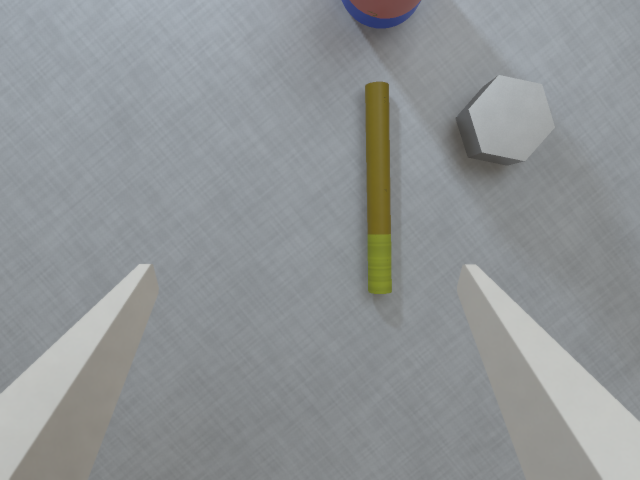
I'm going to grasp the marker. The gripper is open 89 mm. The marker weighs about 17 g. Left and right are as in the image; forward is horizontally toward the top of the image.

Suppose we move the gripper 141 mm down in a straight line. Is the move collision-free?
Yes.
